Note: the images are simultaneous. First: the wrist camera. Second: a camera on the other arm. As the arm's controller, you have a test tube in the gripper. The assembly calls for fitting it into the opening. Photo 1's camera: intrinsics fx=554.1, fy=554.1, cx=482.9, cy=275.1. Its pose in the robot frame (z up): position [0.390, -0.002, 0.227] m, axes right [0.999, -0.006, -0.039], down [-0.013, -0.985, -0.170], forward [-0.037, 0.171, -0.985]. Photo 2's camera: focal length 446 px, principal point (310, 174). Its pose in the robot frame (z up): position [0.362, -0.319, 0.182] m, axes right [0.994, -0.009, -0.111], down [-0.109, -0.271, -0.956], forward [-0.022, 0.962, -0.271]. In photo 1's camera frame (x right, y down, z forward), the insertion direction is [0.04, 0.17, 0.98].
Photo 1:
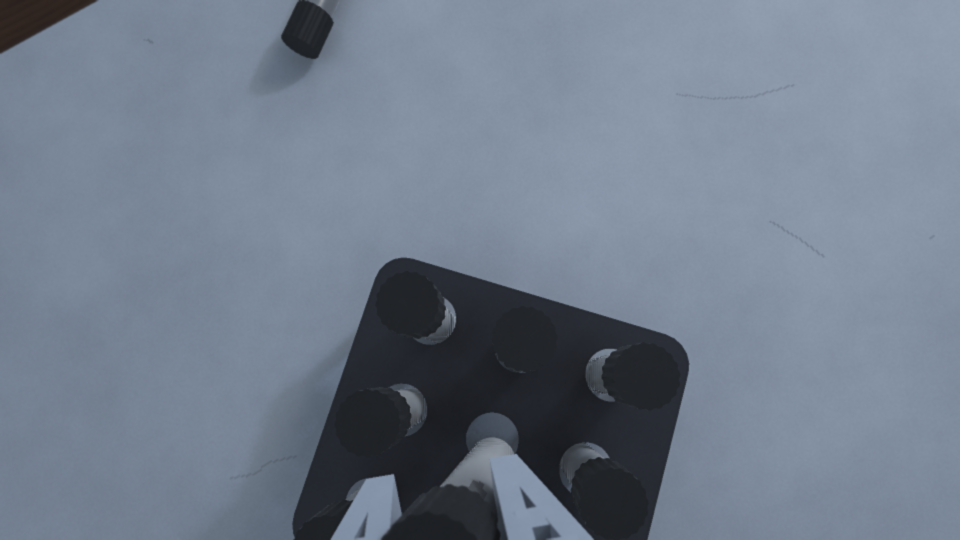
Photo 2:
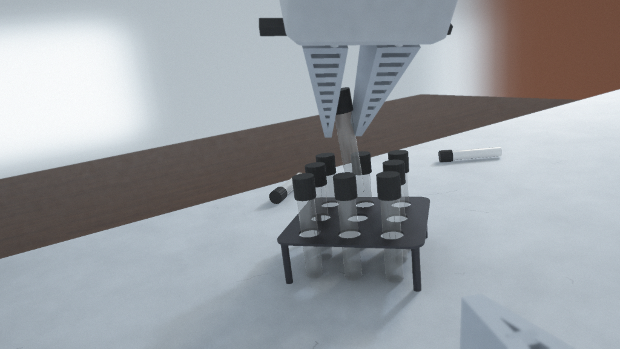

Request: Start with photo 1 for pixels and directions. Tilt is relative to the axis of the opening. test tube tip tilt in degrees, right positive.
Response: 5
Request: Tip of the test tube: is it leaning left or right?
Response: Right.
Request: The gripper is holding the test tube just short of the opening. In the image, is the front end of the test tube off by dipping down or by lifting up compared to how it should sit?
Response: up
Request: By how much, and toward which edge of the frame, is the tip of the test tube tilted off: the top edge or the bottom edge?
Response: 2° toward the top edge
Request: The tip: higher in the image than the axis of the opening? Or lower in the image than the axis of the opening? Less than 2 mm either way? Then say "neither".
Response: lower
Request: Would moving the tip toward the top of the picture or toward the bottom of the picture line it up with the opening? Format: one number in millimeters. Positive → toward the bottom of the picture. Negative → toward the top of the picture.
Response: -2.7
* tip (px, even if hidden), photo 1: (492, 461)
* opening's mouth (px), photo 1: (492, 439)
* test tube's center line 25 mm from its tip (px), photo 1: (479, 484)
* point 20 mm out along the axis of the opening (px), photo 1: (490, 449)
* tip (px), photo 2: (356, 191)
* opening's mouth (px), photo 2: (357, 217)
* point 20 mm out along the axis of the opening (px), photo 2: (355, 191)
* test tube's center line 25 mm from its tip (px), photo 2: (350, 157)
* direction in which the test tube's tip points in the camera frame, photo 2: [0.19, 0.93, 0.30]
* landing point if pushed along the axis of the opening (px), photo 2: (358, 218)
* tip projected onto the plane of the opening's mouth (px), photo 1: (494, 449)
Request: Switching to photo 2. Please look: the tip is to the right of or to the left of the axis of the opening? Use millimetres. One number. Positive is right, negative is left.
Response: 0.8
